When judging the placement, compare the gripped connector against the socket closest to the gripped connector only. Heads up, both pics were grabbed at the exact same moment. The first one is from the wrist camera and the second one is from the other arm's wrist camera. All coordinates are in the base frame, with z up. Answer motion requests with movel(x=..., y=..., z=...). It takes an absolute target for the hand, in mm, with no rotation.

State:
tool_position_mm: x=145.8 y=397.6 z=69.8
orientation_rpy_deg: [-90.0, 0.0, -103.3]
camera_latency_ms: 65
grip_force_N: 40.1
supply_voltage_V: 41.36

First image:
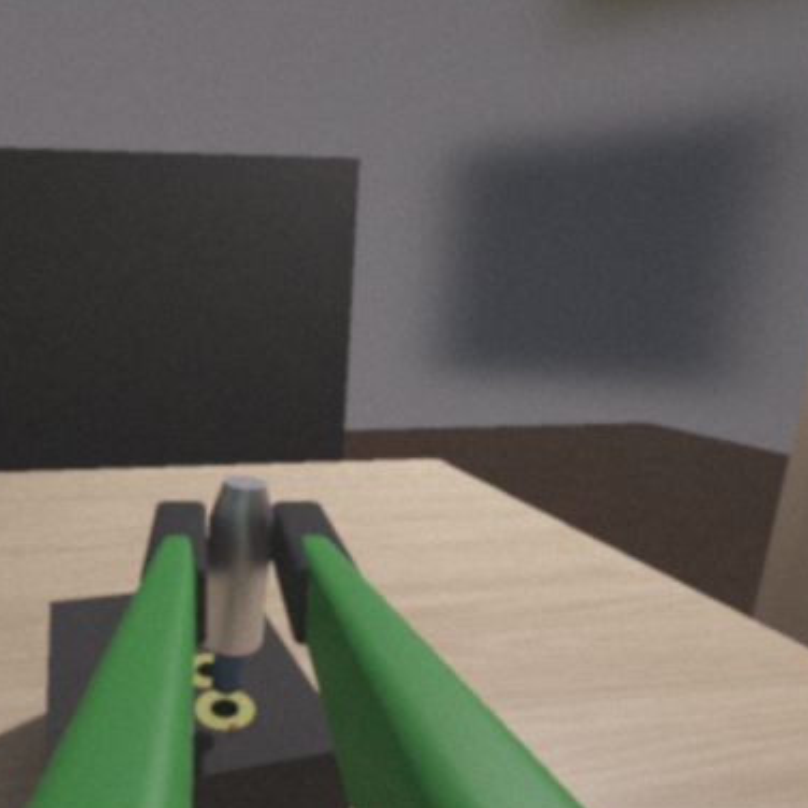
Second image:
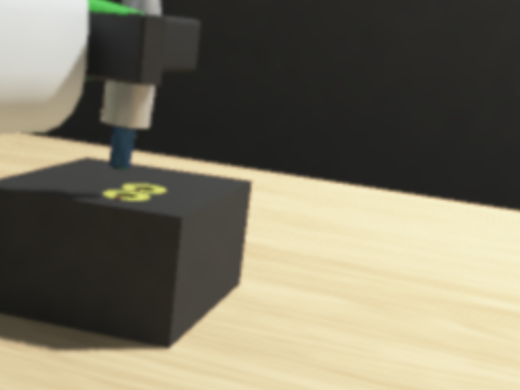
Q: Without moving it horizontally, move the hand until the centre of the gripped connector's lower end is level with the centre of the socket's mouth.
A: movel(x=145.8, y=397.6, z=62.6)
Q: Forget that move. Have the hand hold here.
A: movel(x=145.8, y=397.6, z=69.8)
